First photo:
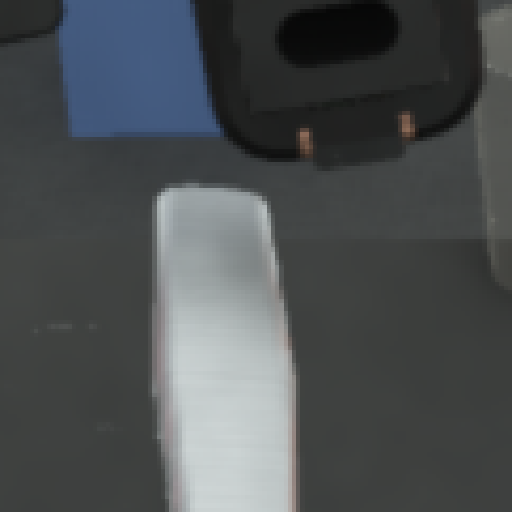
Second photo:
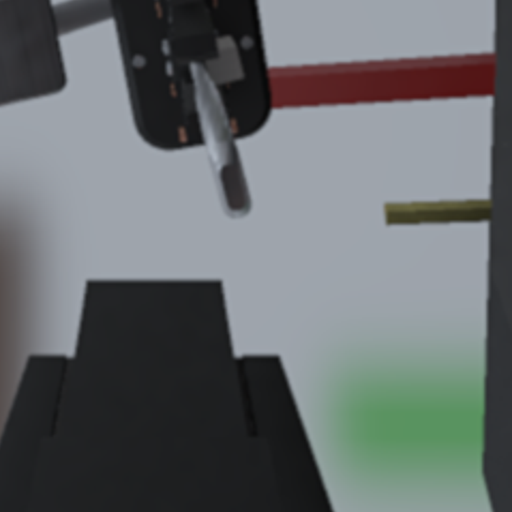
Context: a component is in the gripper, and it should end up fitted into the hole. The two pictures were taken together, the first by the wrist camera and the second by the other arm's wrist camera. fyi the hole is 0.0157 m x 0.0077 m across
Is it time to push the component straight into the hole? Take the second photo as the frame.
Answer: No. Swing the component's rear end 3.1° towards the camera, pivoting on its leading end. Twist it 15.2° counterclockwise, as seen from its rear end. Move the component 14 mm left and 16 mm away from the camera. Then guide it straight in.
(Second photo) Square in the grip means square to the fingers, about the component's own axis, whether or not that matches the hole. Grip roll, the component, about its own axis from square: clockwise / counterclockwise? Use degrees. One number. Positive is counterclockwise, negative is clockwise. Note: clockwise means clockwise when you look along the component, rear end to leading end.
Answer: -5.1
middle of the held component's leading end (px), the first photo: [210, 199]
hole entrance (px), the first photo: [337, 33]
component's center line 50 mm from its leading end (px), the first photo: [223, 371]
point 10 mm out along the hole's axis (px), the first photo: [340, 52]
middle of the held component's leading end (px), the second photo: [232, 187]
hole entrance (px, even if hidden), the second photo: [154, 365]
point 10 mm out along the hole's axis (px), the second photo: [154, 329]
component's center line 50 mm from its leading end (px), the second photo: [213, 118]
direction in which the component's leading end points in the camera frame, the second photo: [0.00, 0.21, -0.98]
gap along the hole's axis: 21 mm
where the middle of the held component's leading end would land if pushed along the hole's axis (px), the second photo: [246, 243]
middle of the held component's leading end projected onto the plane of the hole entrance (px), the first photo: [215, 146]
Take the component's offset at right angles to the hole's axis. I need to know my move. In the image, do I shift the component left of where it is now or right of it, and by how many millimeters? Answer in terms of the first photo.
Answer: Right of it, 15 mm
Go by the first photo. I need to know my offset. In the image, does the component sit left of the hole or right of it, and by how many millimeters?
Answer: Left of it, 15 mm
